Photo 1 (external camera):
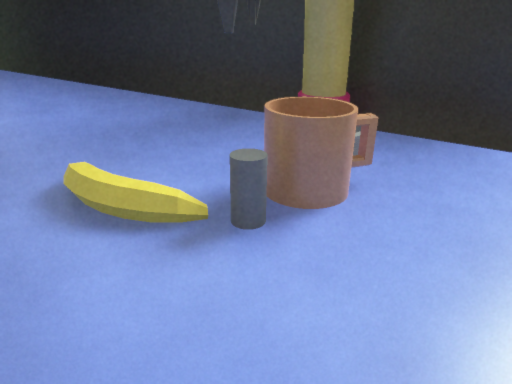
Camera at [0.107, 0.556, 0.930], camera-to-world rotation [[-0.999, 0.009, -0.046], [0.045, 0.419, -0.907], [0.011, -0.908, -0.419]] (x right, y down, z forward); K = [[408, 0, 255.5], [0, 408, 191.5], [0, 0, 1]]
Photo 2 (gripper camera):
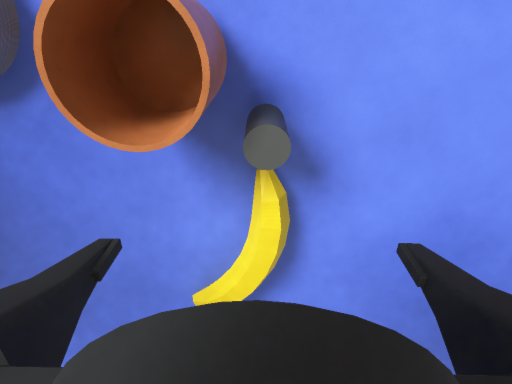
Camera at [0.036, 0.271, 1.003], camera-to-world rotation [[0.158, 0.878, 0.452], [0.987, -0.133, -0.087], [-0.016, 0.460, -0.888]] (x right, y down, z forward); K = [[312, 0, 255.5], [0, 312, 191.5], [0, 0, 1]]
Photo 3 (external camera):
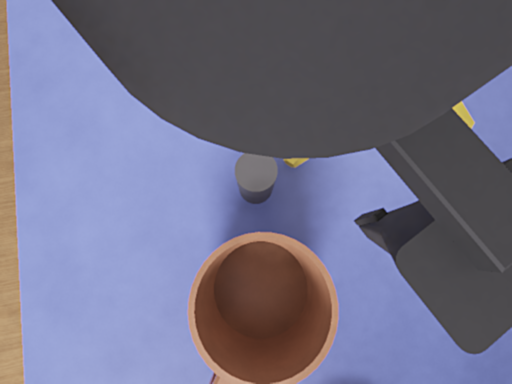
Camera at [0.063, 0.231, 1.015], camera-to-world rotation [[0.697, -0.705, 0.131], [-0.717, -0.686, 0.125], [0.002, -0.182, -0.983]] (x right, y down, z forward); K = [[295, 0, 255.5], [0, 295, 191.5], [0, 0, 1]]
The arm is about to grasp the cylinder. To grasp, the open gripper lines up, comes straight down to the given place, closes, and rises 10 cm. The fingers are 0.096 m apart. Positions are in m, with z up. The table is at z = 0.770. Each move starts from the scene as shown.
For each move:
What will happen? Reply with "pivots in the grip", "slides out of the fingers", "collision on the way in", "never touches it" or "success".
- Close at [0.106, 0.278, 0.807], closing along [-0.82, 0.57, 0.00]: slides out of the fingers
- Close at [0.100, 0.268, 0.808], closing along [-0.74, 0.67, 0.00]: success
